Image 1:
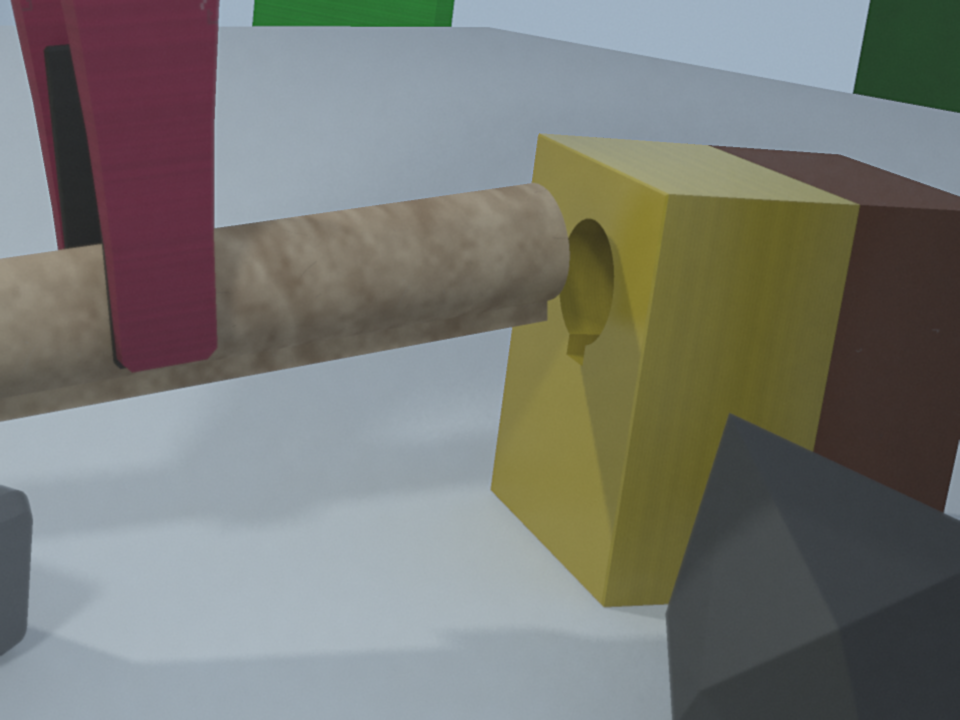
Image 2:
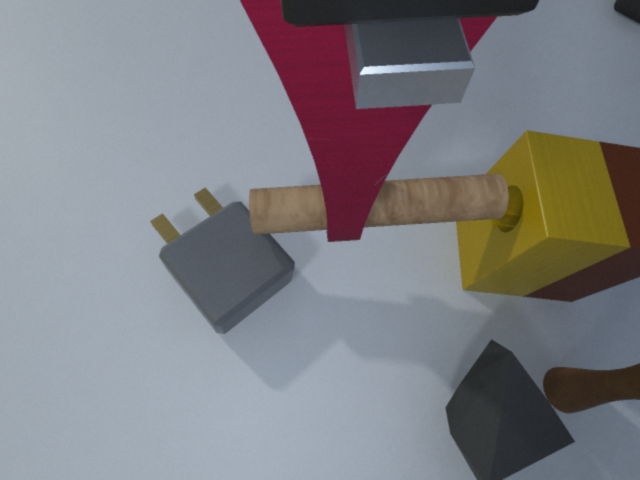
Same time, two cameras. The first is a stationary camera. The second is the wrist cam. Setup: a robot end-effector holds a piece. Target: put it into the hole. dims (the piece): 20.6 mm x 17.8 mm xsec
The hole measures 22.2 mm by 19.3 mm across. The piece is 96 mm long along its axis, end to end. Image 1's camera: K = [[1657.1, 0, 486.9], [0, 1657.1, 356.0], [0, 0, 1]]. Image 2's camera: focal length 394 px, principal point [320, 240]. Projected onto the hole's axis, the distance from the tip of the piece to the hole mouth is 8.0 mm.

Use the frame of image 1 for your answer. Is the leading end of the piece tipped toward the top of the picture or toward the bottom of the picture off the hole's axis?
up

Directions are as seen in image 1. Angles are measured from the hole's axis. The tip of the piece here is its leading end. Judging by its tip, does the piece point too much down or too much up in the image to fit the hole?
up

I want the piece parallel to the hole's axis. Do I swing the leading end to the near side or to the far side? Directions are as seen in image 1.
near side

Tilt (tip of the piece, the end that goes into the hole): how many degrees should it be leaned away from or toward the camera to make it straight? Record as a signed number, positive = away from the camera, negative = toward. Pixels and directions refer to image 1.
-5°
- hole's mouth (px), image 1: [585, 282]
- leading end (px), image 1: [538, 242]
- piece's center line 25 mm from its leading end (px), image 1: [387, 266]
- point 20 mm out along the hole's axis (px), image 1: [463, 277]
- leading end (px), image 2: [497, 196]
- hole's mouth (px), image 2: [508, 208]
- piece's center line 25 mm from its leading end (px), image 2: [434, 200]
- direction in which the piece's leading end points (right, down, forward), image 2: [1.00, -0.07, 0.02]
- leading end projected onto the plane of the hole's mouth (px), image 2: [515, 198]
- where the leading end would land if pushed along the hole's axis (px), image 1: [587, 244]
